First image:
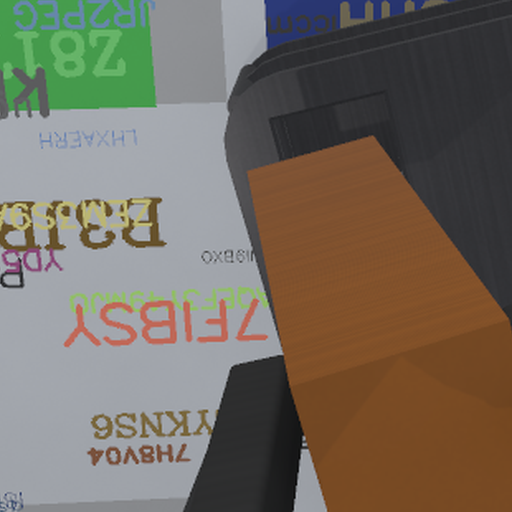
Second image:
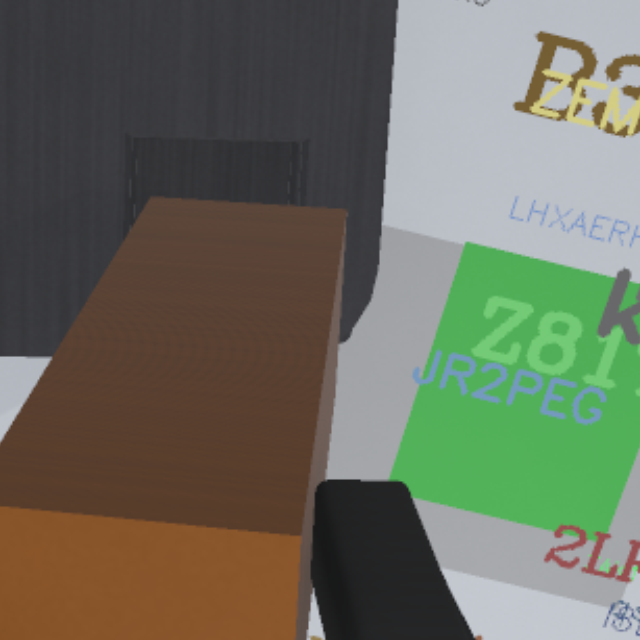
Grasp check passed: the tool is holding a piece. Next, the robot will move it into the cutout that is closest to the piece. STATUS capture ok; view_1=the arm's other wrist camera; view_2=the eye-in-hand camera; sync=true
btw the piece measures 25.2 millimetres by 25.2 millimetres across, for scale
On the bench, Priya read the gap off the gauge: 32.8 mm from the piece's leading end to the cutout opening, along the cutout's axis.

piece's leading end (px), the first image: (326, 212)
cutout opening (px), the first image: (342, 160)
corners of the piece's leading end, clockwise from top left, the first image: (246, 171), (373, 135), (402, 252), (281, 288)
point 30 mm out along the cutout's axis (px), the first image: (344, 203)
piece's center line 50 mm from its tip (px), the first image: (369, 314)
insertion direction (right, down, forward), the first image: [-0.05, -0.29, 0.96]
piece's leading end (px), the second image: (244, 295)
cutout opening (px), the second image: (213, 223)
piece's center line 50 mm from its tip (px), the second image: (193, 456)
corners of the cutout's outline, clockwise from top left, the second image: (131, 138), (302, 143), (293, 305), (127, 299)
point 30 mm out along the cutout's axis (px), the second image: (215, 288)
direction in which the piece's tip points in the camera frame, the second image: [0.18, -0.28, 0.94]
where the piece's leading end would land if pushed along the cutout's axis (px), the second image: (237, 223)
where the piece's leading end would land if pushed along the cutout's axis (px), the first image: (326, 165)

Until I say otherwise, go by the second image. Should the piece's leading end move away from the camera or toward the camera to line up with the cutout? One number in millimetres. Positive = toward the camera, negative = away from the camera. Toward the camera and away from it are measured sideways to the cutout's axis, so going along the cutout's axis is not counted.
0

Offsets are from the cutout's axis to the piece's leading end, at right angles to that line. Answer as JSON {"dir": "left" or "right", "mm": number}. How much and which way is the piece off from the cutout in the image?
{"dir": "right", "mm": 4}

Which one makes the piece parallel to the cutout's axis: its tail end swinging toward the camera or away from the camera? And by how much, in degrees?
away, 1°

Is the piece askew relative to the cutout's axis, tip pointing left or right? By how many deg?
right, 7°

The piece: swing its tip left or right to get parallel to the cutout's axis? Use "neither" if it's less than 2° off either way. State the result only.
left

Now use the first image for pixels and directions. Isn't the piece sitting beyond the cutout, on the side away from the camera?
Yes
